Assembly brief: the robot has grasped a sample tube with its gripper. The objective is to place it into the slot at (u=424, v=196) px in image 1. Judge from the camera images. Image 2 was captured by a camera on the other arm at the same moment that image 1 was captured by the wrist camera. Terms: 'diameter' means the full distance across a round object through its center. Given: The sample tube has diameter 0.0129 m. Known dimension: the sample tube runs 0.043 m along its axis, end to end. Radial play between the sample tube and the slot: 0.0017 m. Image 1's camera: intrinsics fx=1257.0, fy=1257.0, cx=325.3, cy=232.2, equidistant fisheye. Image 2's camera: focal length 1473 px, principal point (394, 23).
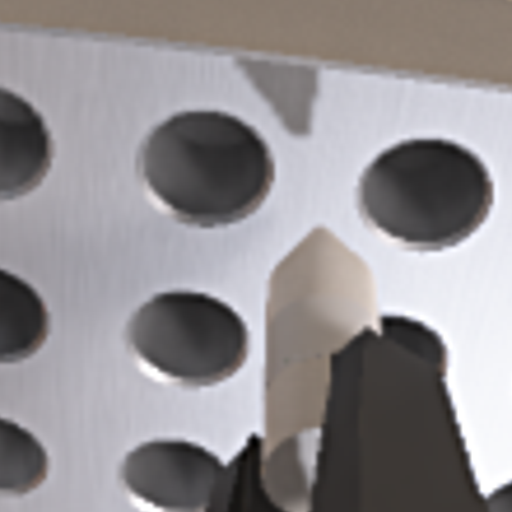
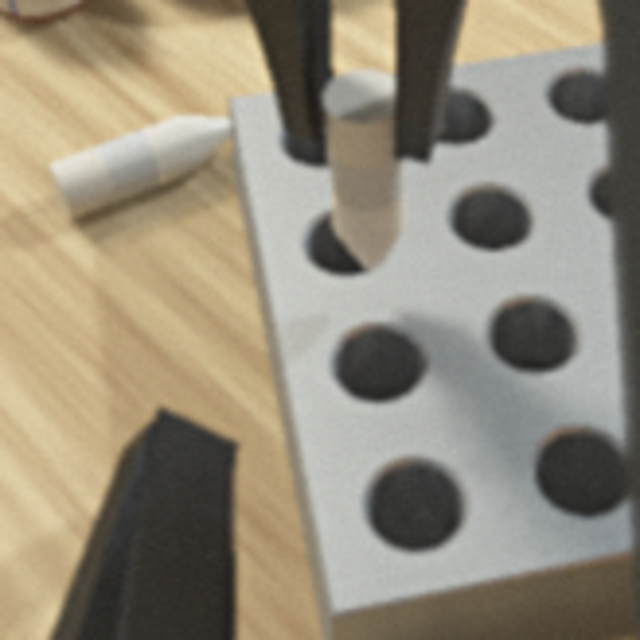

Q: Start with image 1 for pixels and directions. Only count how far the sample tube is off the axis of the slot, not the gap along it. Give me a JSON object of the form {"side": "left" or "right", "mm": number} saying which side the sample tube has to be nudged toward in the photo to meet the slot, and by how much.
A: {"side": "right", "mm": 14}
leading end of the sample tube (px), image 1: (320, 236)
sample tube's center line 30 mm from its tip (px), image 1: (324, 391)
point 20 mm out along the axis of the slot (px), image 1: (435, 288)
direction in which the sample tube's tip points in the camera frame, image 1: [-0.02, -0.54, 0.84]
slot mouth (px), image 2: (347, 241)
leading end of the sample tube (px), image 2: (372, 263)
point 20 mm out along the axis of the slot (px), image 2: (345, 171)
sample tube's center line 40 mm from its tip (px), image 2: (363, 108)
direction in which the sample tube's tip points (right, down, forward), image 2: [0.03, 0.75, 0.66]
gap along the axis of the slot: 9 mm
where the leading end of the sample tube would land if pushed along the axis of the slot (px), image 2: (372, 293)
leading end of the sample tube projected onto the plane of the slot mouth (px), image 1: (320, 197)
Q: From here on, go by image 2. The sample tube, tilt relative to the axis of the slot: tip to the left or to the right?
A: right
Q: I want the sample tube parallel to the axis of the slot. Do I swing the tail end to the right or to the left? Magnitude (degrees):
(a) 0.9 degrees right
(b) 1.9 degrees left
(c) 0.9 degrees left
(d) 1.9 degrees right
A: d
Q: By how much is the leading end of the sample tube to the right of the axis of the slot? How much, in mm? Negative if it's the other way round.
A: +5
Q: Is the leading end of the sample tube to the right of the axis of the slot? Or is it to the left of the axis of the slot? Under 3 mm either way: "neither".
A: right
